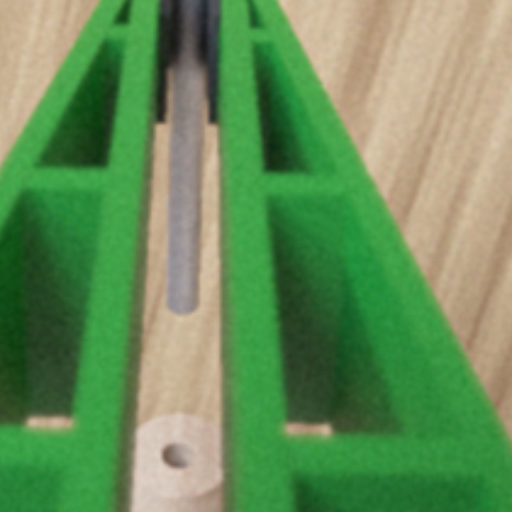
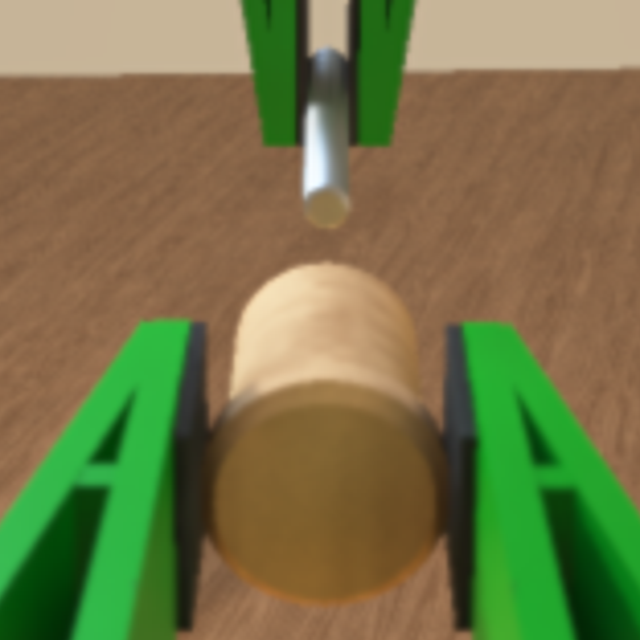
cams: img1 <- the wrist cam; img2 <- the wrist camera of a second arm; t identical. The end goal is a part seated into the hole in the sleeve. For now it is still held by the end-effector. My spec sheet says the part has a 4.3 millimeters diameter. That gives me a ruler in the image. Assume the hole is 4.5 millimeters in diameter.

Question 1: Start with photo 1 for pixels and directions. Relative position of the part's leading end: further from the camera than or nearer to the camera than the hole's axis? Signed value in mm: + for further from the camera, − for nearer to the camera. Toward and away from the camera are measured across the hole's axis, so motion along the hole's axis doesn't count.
-2.0

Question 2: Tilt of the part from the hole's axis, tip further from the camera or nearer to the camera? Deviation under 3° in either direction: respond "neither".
neither
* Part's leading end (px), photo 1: x=182, y=307
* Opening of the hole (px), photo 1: x=179, y=454
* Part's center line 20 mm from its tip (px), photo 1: x=185, y=168
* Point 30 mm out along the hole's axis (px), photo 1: x=183, y=265
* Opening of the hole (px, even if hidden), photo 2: x=326, y=346
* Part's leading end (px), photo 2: x=326, y=208
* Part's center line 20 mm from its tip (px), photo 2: x=327, y=139
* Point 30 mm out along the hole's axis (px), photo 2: x=327, y=211
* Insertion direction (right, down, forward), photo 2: [0.01, 0.29, -0.96]
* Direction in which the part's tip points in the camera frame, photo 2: [0.02, 0.28, -0.96]
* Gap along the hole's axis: 25.4 mm
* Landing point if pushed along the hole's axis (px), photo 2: x=325, y=323
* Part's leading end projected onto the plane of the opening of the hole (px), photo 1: x=178, y=466

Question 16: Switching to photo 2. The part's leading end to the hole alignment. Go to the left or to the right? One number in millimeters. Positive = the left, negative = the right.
-0.1
